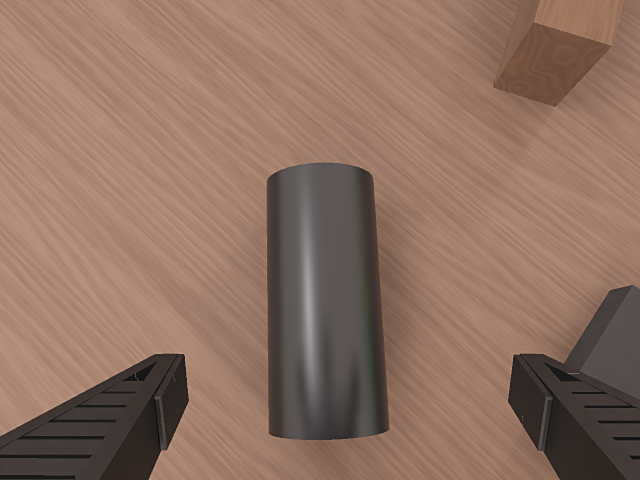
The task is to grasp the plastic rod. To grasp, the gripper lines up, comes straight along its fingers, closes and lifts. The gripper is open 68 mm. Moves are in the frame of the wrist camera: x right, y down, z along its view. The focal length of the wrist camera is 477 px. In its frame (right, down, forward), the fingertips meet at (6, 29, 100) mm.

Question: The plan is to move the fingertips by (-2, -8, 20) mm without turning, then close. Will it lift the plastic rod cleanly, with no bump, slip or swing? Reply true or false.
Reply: false

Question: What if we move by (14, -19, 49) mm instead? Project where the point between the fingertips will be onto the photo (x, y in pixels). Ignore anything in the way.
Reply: (384, 272)
